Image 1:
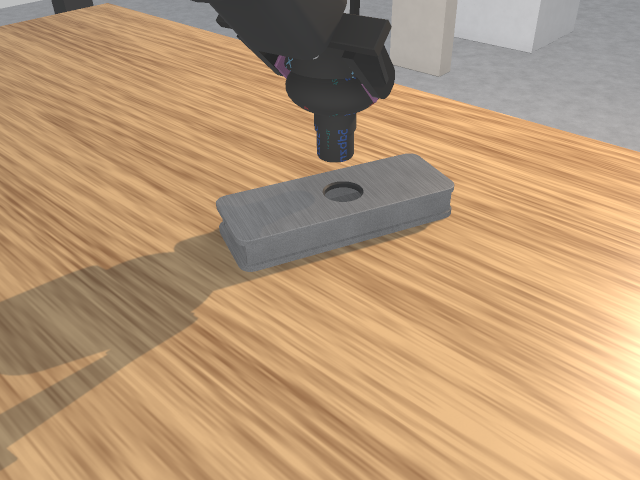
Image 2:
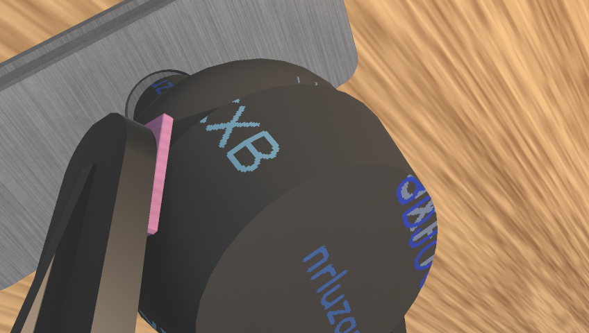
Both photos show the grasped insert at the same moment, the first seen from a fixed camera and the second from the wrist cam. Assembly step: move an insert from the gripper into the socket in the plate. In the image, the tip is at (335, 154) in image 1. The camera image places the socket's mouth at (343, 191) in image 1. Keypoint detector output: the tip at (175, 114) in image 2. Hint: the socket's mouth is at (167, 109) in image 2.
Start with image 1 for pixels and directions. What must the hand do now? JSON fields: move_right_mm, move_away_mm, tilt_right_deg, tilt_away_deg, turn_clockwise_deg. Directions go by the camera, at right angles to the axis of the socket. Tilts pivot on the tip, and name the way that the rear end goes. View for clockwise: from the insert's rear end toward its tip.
{"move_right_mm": 4.2, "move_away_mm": -7.1, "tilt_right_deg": 0, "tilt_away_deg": 0, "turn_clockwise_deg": 0}
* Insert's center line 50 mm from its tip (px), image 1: (334, 66)
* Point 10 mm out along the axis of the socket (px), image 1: (343, 175)
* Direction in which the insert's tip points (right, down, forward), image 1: [0.02, 0.82, 0.57]
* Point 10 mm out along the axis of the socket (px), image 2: (178, 123)
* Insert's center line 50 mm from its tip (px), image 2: (268, 221)
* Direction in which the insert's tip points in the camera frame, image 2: [-0.49, -0.44, 0.75]
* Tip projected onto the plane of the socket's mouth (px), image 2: (151, 86)
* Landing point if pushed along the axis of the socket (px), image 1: (335, 185)
